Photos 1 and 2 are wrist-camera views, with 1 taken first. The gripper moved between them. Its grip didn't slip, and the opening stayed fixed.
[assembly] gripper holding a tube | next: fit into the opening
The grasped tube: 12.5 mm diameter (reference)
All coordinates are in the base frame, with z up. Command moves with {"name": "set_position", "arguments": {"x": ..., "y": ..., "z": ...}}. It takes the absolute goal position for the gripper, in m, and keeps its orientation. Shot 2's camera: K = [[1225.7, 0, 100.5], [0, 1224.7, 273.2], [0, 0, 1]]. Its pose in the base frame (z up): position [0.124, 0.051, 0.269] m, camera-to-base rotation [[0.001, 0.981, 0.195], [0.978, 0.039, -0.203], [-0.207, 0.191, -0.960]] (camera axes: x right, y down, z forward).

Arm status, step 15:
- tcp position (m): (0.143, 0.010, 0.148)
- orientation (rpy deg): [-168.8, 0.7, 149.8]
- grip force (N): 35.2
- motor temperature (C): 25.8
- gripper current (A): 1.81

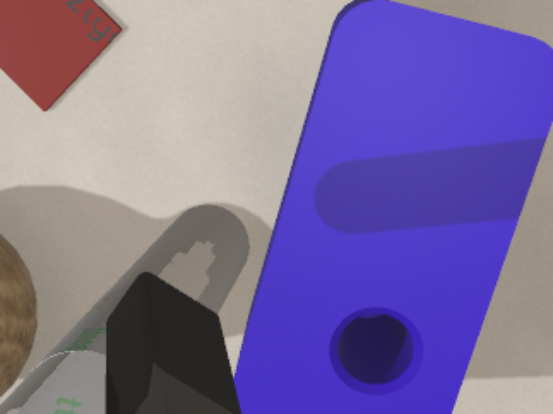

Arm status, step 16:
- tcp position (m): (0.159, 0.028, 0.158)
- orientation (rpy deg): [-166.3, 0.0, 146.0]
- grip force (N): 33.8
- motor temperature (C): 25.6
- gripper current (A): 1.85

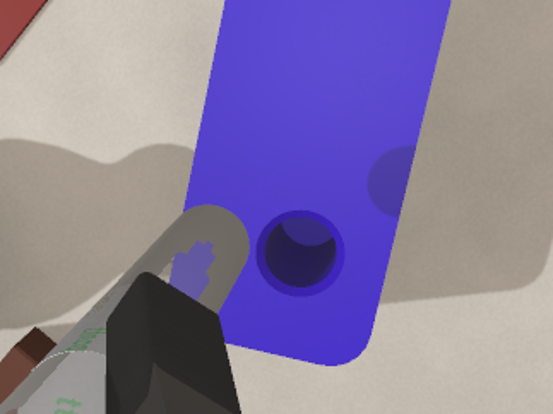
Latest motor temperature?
25.6 C
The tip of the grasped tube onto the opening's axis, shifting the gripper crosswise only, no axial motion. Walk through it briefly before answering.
Now at (0.159, 0.028, 0.158)
Move by (0.008, 0.012, 0.000)
x: 0.159 + 0.008 = 0.167
y: 0.028 + 0.012 = 0.040
z: 0.158 + 0.000 = 0.158
So: {"name": "set_position", "arguments": {"x": 0.167, "y": 0.040, "z": 0.158}}
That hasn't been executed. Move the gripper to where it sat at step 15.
{"name": "set_position", "arguments": {"x": 0.143, "y": 0.010, "z": 0.148}}
